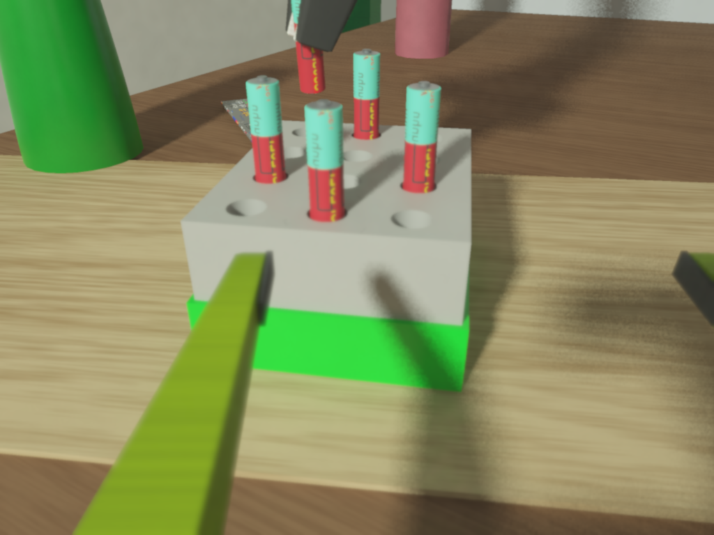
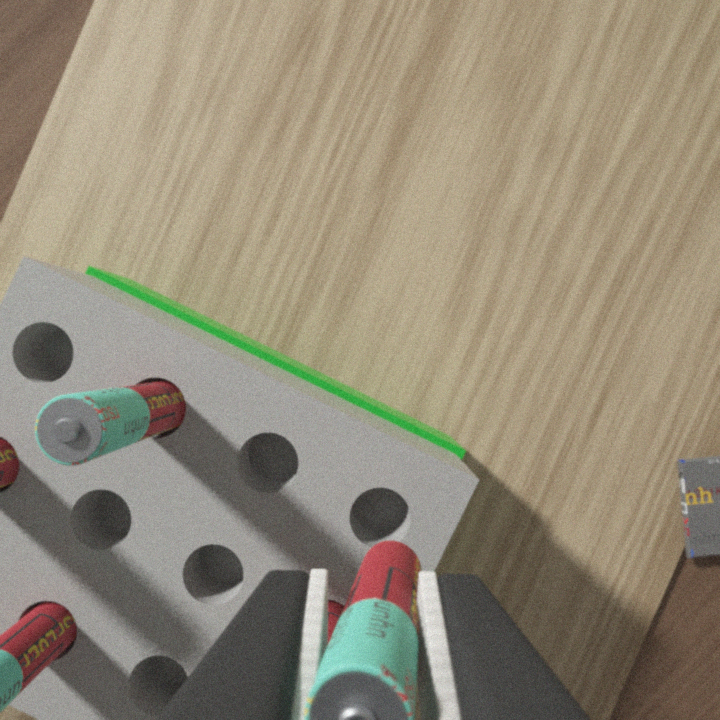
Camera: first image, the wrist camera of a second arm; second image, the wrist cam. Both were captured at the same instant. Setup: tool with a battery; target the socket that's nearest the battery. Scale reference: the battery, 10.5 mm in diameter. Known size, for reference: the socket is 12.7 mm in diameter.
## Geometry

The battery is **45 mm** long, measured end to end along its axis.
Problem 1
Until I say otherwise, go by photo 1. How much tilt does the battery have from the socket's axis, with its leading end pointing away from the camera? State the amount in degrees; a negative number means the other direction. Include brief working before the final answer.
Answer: If it were straight, the battery would be seen about 77° from end-on
It's seen about 69° from end-on
Its tail end leans 77 - 69 = 8° nearer to the camera, so its leading end points further from the camera
Answer: +8
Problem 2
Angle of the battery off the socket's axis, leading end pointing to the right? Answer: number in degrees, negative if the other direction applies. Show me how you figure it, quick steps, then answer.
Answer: Leading end at (313, 89)
10 mm back along its center line: (310, 65)
If it were straight, that would be at (312, 64)
The difference has a component of 1.1 px to the left
At about 2.48 px/mm, that's 1.1 / 2.48 = 0.4 mm
Its tail end leans asin(0.4 / 10) = 2° that way, so its leading end points to the right
Answer: +2
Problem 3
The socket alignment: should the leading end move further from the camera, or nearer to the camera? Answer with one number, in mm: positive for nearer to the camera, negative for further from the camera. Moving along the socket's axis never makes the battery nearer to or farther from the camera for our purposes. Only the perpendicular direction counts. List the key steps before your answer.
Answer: Photo 1: leading end at (313, 89), socket at (306, 132)
Photo 2: leading end at (391, 570), socket at (380, 517)
Let g be the gap along the axis, d the offset away from photo 1's camera, and s the offset to the right in photo 1
s ≈ 3.5 mm
In photo 1 it looks 17.2 mm out along the axis: 0.95 g + 0.3 d = 17.2
In photo 2 it looks 1.0 mm across the axis (right is positive): 0.95 d - 0.31 s = 1.0
Solving: g = 17.4 mm, d = 2.2 mm
Answer: +2.2
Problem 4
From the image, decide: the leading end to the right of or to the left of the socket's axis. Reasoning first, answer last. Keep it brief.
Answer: Leading end at (313, 89), socket at (306, 132)
Gap along the axis ≈ 17.3 mm
Pushed straight in, it lands at (314, 130)
Its miss has a component of 8.3 px to the right
Scale that way ≈ 2.34 px/mm
Offset = 8.3 / 2.34 = 3.5 mm
Answer: Right
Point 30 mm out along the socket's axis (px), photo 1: (302, 58)
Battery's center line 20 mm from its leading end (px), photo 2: (381, 617)
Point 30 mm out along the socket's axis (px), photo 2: (386, 578)
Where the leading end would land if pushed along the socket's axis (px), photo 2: (387, 536)
